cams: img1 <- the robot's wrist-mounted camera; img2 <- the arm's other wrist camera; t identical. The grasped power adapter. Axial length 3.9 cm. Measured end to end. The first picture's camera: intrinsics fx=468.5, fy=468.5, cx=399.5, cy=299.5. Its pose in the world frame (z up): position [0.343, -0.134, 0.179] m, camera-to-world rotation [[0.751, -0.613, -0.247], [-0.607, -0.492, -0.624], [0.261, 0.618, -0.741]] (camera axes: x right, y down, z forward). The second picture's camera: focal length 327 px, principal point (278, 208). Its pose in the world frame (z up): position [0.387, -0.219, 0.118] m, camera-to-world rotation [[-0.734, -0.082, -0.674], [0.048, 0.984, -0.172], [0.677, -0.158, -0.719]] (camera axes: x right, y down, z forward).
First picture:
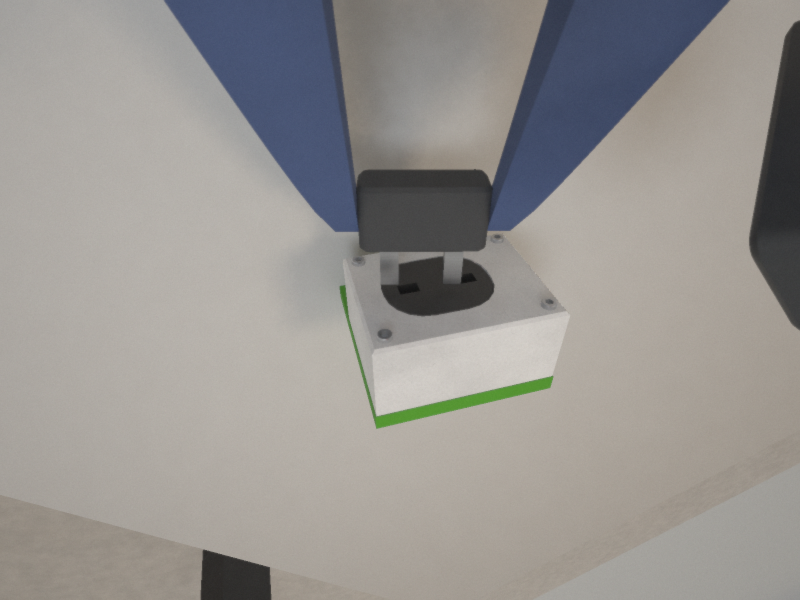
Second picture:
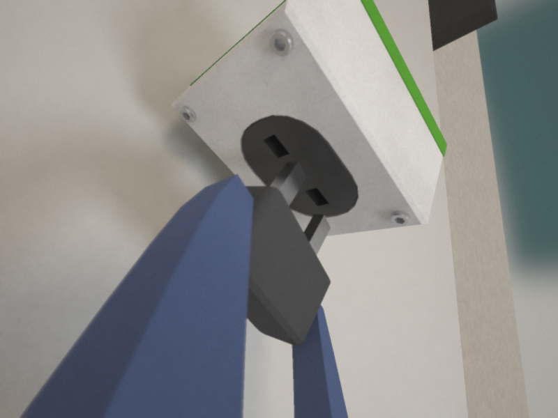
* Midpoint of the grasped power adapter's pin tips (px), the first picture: (420, 282)
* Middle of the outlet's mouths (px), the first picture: (437, 283)
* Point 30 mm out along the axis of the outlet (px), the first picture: (440, 211)
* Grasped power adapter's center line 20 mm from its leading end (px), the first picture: (421, 232)
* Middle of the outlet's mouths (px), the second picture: (297, 173)
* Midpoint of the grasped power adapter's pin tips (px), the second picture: (311, 195)
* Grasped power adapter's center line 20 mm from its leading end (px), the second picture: (281, 245)
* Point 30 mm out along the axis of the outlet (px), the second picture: (253, 248)
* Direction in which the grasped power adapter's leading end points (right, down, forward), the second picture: [0.46, -0.71, 0.53]
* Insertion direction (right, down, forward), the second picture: [0.42, -0.72, 0.55]
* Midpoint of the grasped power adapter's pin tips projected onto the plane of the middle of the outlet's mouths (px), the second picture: (315, 187)
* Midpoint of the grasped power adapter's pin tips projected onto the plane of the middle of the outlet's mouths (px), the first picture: (420, 290)
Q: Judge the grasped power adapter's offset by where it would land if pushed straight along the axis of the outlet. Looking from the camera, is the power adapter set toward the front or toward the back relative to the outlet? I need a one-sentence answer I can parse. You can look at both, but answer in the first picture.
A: It is set toward the front.
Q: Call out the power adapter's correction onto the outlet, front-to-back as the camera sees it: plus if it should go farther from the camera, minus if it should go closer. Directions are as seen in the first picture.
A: +4 mm
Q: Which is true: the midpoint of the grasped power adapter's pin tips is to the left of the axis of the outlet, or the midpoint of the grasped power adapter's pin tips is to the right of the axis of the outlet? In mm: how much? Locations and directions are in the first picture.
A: Left, 6 mm
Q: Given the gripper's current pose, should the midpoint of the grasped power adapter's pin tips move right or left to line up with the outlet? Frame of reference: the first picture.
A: Right
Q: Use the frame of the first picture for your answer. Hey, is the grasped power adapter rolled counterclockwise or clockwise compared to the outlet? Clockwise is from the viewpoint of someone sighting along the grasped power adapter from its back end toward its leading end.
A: Clockwise
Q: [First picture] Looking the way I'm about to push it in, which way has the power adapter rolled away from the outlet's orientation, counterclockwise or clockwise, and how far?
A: Clockwise, 14°.
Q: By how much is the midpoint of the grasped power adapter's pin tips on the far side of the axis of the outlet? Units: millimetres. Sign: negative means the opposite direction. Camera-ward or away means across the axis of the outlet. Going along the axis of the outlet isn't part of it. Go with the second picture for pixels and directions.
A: +2
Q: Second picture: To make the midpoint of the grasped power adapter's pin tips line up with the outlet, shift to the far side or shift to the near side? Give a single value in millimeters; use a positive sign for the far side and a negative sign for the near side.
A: -2
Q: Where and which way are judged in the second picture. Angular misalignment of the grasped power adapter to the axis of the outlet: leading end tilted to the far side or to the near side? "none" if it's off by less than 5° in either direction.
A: none
